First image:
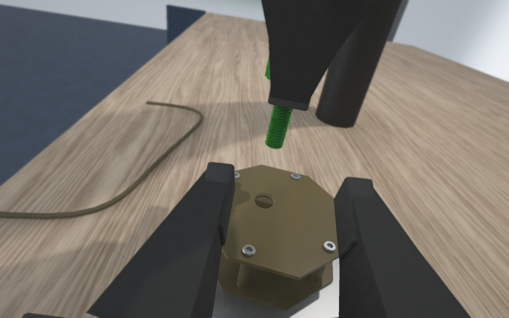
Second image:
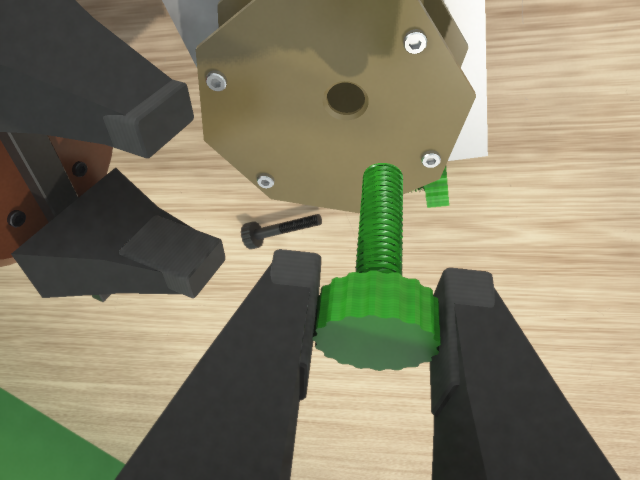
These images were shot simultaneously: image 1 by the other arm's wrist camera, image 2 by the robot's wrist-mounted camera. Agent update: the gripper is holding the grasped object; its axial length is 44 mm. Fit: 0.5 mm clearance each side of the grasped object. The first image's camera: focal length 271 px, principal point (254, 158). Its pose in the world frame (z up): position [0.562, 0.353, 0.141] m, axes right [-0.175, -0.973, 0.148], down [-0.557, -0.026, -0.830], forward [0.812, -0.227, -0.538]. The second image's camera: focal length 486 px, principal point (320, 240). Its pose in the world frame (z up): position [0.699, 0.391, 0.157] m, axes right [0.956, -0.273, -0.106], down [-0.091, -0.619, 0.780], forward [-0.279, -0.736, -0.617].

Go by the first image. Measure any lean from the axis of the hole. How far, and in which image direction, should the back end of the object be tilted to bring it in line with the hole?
1.7° to the left
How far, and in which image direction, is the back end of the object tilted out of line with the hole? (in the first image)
1.7° to the right
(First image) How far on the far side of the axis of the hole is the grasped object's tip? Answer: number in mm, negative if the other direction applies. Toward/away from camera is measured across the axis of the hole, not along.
+11.2
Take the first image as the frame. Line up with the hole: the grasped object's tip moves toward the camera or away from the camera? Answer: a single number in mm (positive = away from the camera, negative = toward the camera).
-11.2
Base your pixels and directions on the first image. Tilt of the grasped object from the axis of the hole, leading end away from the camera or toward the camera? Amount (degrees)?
away, 0.1°
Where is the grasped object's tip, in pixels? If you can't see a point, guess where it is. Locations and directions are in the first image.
(273, 144)
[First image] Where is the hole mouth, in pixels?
(264, 200)
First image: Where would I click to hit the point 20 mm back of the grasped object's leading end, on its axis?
(282, 110)
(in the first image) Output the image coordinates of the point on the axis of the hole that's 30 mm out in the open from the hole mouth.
(274, 155)
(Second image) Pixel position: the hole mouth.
(345, 101)
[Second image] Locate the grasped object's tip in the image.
(382, 176)
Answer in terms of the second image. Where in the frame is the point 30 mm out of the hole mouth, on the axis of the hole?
(336, 175)
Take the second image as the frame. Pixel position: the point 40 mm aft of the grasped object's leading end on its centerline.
(376, 324)
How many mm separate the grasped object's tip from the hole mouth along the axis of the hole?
29.9 mm
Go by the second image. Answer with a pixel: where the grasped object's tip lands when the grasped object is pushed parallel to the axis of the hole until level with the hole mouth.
(385, 102)
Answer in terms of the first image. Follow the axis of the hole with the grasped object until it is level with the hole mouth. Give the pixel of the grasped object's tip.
(264, 187)
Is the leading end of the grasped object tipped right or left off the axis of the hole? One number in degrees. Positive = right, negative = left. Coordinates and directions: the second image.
+0.2
